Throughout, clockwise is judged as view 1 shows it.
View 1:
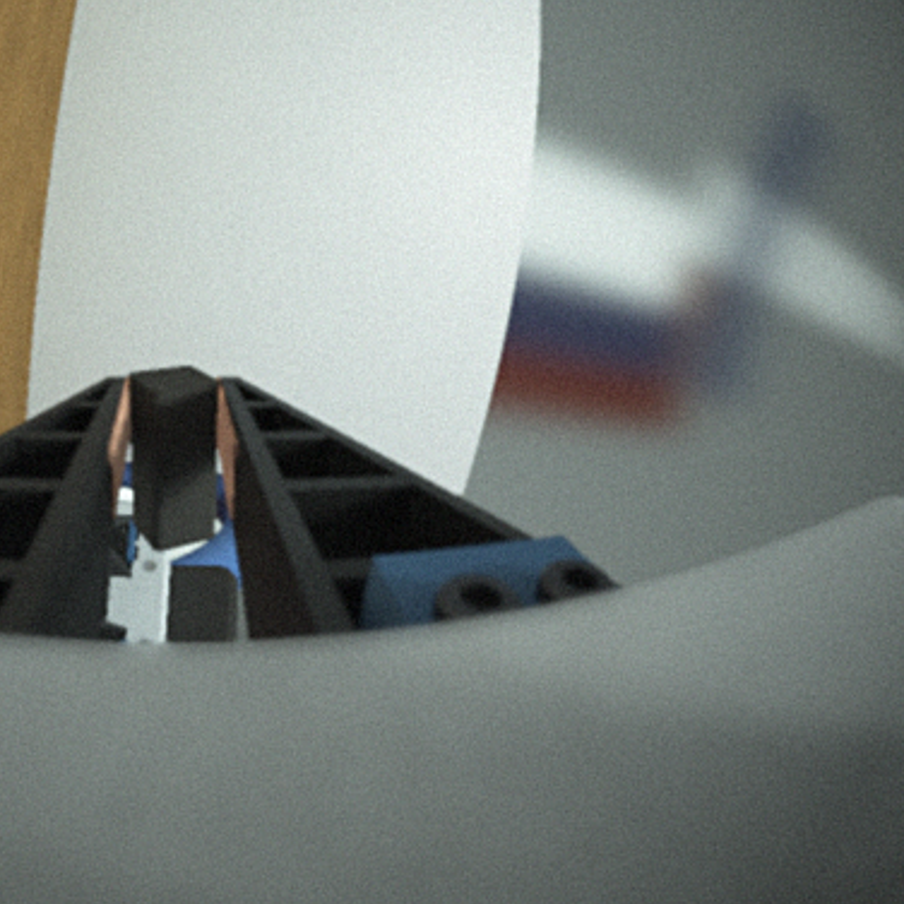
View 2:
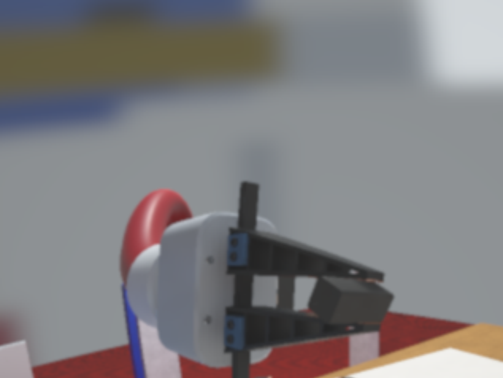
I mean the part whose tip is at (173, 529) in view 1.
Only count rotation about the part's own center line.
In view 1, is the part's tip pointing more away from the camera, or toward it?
Away

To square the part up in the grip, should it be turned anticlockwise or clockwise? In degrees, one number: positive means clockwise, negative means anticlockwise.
24
